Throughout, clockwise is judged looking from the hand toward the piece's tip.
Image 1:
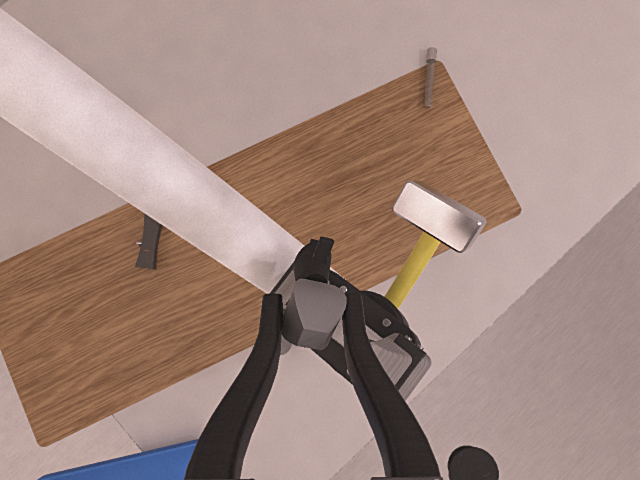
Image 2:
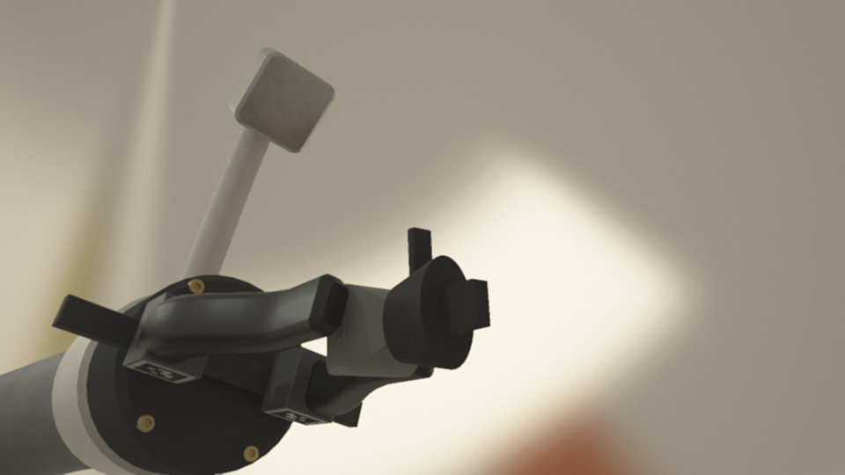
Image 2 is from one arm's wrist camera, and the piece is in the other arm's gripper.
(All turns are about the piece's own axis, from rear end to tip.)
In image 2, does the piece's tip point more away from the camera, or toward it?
toward
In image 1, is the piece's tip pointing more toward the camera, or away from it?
away
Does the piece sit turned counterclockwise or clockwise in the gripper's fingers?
clockwise
